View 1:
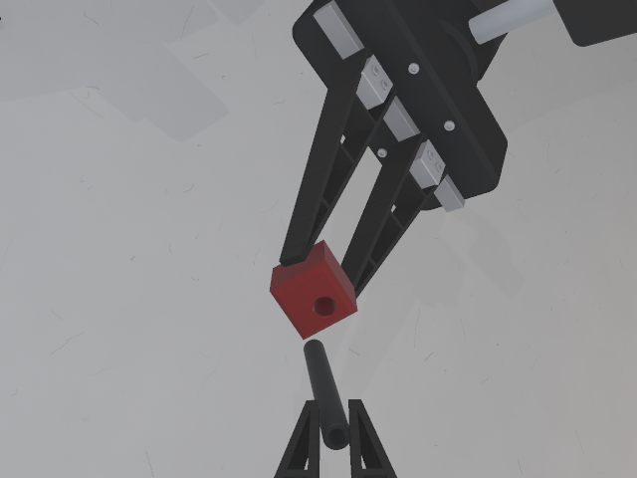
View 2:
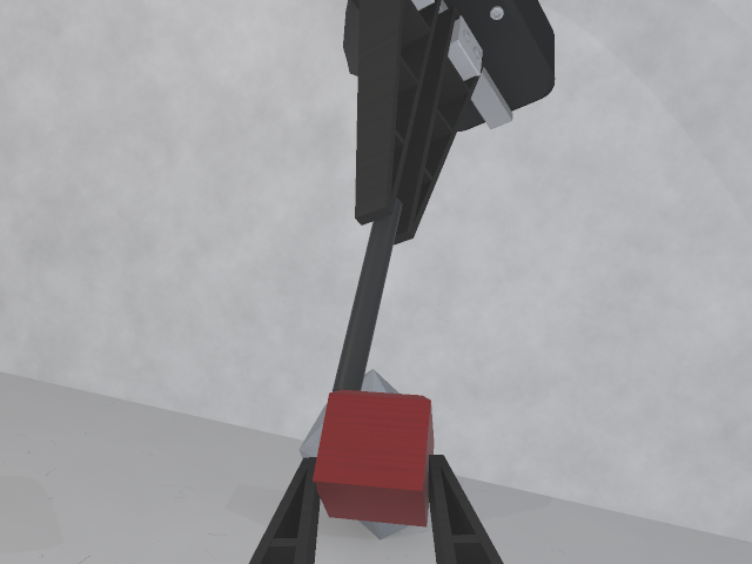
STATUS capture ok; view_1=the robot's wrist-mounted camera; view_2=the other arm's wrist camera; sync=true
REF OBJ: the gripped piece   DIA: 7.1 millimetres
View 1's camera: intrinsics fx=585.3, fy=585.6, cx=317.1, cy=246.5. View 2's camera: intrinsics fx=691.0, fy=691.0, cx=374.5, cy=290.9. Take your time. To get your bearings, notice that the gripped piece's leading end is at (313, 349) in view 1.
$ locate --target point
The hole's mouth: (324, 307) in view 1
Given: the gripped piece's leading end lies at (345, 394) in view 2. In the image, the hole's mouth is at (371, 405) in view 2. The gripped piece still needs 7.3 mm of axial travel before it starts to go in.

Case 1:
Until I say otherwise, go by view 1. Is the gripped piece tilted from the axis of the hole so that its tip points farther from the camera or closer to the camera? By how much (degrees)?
9 deg farther
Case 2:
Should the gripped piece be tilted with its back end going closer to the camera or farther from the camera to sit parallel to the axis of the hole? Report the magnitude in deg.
9 deg farther
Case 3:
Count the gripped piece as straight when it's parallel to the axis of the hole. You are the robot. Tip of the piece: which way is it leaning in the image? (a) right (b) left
b
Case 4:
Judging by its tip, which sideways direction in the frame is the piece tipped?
Left
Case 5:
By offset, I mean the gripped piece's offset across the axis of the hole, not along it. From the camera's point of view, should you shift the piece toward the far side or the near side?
The near side
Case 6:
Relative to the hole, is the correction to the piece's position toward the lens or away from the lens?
Toward the lens
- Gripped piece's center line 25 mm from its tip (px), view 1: (322, 380)
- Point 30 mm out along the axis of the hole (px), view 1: (327, 352)
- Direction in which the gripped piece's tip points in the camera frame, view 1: [-0.10, -0.20, 0.97]
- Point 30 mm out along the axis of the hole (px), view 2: (387, 299)
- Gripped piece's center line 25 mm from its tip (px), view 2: (366, 305)
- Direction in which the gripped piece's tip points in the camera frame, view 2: [-0.20, 0.88, -0.43]
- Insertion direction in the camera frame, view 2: [-0.13, 0.80, -0.58]
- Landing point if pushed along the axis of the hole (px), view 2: (341, 420)
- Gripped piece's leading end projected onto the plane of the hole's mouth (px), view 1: (313, 338)
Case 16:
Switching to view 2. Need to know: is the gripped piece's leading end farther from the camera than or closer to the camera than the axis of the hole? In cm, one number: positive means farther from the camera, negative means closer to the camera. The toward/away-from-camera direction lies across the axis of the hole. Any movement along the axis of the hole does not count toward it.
+1.10
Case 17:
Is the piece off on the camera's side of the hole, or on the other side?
the other side
